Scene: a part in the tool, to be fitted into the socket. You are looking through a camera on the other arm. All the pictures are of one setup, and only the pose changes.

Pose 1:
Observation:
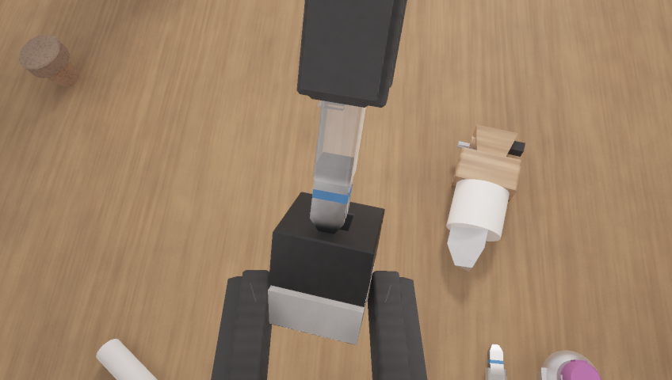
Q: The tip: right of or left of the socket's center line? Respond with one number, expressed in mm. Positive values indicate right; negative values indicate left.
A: -1.0

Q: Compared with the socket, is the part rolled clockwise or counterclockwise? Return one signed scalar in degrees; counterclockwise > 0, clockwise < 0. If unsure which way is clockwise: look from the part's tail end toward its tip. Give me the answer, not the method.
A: 2

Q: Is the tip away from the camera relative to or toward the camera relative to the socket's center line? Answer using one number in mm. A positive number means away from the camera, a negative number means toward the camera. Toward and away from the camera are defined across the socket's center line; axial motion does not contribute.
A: -5.4

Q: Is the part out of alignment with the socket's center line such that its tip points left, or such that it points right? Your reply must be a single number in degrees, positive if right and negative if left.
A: 0
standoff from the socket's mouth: 0.2 mm

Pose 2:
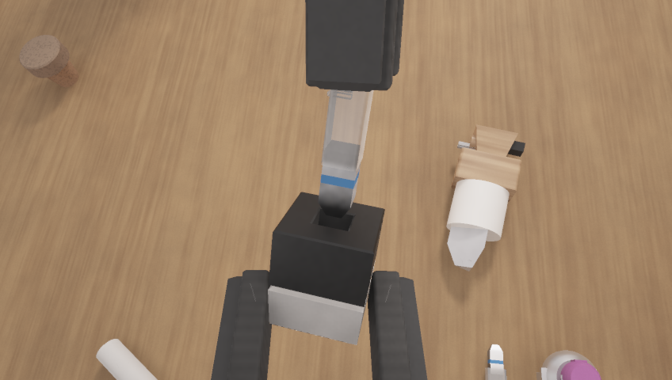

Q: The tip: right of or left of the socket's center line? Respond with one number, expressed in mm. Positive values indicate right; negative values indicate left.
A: 0.2

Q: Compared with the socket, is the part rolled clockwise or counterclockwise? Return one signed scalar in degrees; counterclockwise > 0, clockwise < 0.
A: 0

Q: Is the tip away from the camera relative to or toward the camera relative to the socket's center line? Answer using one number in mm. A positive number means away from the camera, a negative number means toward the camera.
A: 0.2

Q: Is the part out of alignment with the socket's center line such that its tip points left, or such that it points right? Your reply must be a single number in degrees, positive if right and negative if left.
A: 0
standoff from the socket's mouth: 1.2 mm

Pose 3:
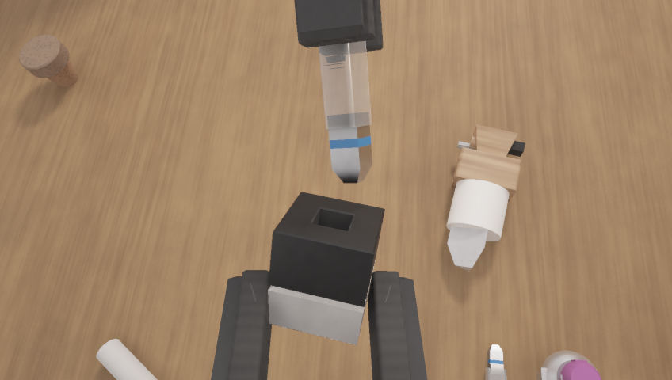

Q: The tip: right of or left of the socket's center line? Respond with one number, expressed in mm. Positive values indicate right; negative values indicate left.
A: 3.4

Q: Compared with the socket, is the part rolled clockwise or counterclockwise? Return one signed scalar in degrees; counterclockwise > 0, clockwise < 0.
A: -16

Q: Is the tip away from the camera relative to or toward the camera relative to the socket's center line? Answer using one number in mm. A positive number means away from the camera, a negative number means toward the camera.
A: 6.9

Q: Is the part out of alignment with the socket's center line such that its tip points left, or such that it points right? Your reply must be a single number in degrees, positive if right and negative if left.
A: 13
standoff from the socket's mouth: 6.8 mm

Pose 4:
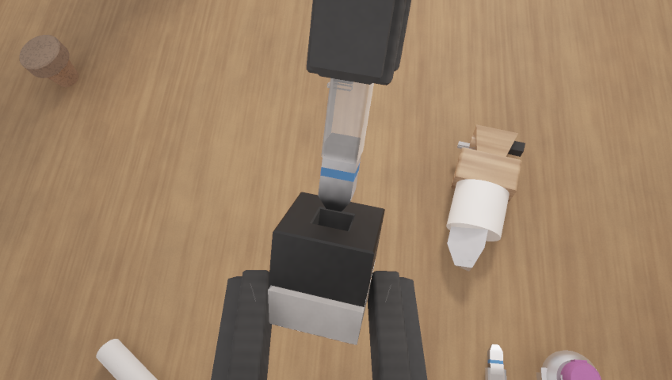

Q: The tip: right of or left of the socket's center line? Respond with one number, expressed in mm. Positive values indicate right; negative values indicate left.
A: 0.0

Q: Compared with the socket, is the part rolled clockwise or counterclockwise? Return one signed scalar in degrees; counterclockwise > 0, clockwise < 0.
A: 0

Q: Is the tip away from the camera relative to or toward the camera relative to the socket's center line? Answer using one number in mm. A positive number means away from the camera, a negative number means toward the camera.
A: 0.0

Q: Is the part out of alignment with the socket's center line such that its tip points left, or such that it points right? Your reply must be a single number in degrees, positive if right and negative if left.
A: 0
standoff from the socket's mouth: 2.9 mm

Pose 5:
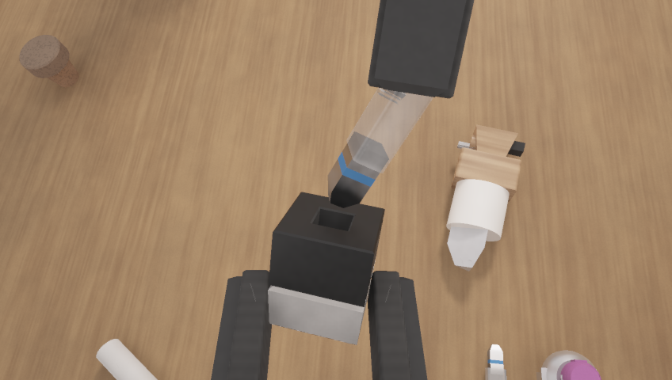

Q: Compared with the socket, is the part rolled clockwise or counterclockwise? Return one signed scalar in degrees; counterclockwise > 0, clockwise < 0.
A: 21

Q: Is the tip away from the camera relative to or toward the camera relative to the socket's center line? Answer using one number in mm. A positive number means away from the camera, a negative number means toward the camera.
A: 1.9

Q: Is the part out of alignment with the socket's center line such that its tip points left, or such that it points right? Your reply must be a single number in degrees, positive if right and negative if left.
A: -22
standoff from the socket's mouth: 3.4 mm

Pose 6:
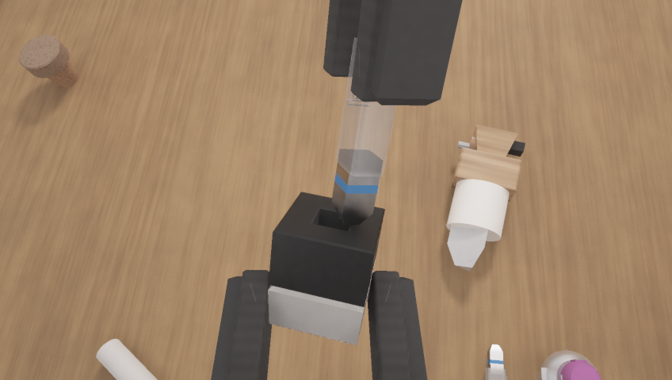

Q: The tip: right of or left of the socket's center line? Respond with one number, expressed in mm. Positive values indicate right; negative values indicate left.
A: 3.6

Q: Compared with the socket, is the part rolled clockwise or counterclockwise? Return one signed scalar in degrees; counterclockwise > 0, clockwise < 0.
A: 31

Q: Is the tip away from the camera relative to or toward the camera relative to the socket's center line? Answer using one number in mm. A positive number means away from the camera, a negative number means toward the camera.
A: -0.9

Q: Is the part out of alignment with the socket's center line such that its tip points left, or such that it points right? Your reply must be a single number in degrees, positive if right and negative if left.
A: -1
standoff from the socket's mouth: 0.3 mm

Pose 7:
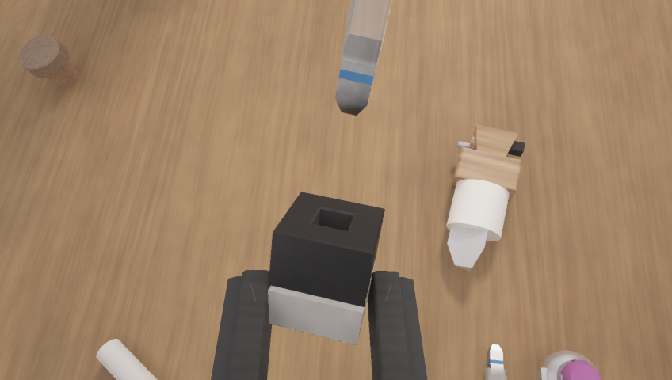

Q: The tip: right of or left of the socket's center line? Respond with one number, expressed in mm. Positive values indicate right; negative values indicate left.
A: 0.2

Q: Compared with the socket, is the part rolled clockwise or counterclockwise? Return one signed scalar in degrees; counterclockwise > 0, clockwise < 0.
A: 4

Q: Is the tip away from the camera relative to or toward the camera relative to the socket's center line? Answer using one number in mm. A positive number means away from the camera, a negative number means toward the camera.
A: 10.5

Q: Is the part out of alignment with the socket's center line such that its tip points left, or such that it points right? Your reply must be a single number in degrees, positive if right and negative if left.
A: -3
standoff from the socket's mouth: 22.5 mm

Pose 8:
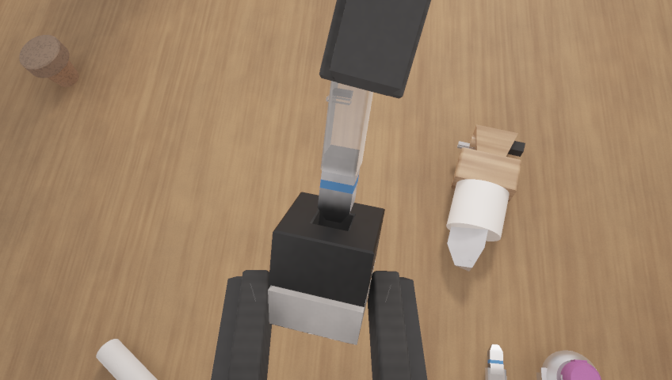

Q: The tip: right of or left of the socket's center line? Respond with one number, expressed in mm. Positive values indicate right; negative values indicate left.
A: 0.2

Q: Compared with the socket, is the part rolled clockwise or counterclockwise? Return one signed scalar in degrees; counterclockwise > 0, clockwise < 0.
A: 0

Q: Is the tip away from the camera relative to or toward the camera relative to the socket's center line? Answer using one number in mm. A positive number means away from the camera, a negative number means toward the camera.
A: 0.0

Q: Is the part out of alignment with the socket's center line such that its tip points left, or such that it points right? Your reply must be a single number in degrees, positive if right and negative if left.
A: 0
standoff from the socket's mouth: 0.2 mm
